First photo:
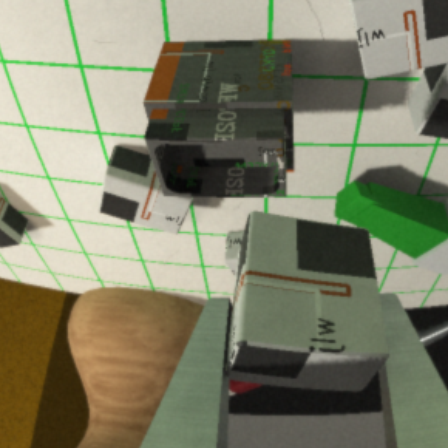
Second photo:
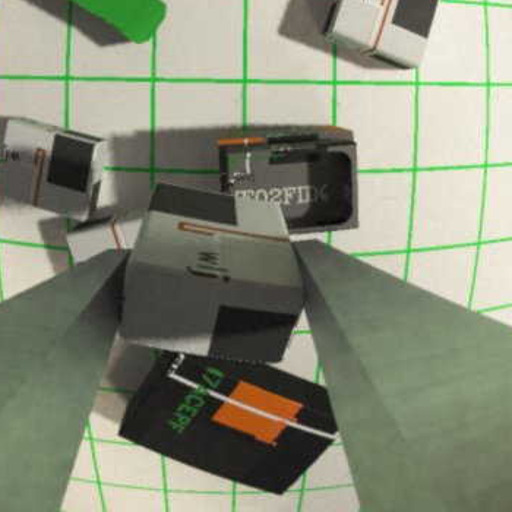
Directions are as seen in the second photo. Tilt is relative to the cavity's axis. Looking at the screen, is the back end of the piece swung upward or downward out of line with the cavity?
downward
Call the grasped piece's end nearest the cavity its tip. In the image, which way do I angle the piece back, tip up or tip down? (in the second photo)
Tip down
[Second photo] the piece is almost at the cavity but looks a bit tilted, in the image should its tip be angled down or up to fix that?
its tip should be angled down.
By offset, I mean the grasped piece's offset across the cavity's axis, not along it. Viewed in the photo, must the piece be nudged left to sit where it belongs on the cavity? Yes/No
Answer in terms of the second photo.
No
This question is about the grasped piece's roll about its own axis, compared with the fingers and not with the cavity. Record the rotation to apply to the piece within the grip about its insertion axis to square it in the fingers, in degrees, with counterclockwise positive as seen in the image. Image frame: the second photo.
+15°
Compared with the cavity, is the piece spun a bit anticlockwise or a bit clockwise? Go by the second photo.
clockwise
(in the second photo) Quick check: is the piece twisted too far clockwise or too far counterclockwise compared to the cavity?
clockwise
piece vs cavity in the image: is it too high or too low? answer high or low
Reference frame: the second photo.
low
